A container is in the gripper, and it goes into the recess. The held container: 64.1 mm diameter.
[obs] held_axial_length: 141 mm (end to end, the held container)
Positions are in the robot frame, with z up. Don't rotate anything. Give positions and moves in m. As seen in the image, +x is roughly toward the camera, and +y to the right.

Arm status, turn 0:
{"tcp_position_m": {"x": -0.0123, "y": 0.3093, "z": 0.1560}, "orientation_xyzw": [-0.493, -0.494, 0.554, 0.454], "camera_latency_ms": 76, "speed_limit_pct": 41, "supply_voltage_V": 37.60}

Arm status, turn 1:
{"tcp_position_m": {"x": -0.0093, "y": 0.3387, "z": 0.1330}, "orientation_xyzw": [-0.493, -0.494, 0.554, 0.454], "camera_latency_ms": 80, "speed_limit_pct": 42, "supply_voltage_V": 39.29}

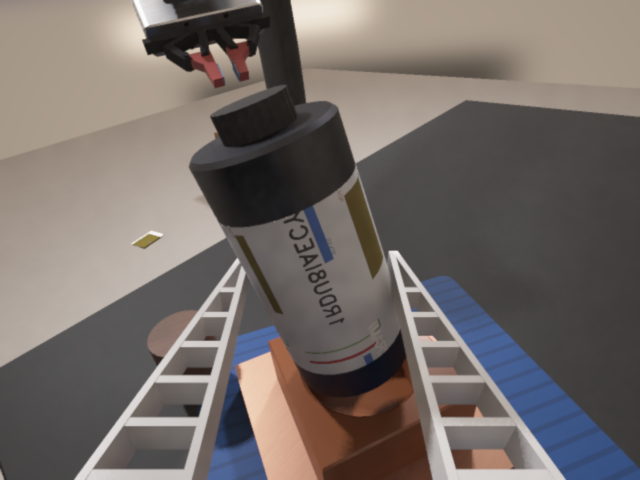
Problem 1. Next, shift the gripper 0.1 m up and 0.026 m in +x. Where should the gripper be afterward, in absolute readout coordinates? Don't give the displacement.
{"x": 0.0167, "y": 0.3387, "z": 0.2330}
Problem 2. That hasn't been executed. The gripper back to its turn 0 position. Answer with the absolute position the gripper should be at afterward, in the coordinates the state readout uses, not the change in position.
{"x": -0.0123, "y": 0.3093, "z": 0.1560}
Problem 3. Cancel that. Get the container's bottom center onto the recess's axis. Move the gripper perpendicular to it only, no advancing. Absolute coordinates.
{"x": -0.0129, "y": 0.3416, "z": 0.1330}
